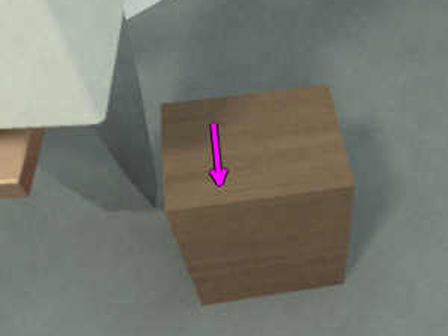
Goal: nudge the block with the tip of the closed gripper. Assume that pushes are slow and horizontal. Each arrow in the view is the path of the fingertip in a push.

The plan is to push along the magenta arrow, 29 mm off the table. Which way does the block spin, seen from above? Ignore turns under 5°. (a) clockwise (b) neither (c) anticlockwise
c
